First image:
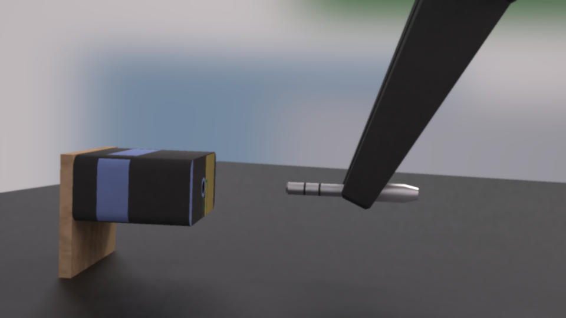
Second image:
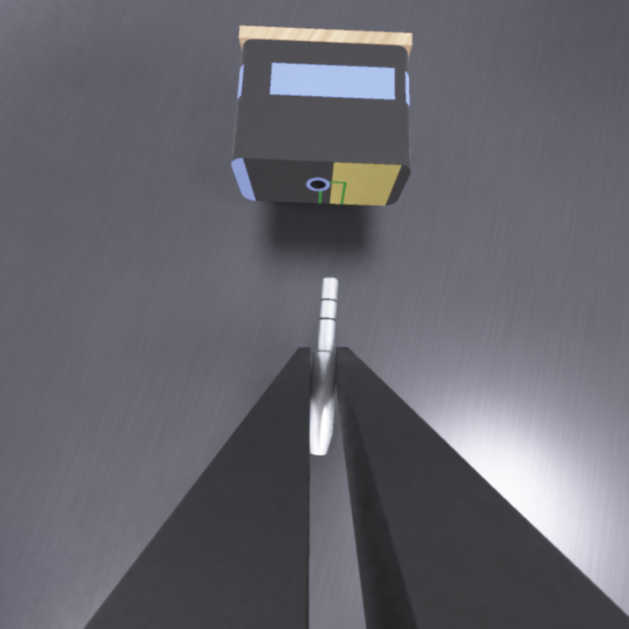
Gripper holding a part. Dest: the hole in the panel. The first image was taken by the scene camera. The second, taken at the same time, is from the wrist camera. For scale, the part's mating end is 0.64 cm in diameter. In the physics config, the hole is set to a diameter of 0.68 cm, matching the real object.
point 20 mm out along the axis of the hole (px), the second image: (316, 228)
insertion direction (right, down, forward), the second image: [0.03, -0.98, 0.20]
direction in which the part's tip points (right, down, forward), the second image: [0.08, -0.98, 0.21]
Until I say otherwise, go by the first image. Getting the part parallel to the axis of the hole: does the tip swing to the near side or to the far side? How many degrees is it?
near side, 3°
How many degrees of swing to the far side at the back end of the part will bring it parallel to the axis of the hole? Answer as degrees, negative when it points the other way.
+3
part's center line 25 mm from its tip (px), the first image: (335, 190)
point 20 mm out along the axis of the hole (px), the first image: (242, 189)
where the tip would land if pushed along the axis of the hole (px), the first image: (205, 184)
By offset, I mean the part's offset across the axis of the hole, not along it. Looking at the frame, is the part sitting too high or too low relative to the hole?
Too high
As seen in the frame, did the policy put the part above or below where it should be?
Above
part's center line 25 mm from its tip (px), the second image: (326, 340)
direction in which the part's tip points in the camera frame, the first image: [-0.99, -0.04, 0.12]
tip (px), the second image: (330, 278)
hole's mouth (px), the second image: (318, 184)
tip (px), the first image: (286, 188)
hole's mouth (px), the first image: (203, 187)
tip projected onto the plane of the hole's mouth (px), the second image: (332, 184)
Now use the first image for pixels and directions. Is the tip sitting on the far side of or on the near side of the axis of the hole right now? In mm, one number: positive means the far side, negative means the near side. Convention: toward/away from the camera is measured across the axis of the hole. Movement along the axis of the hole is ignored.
+6.2
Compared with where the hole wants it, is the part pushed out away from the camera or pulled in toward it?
Pushed out
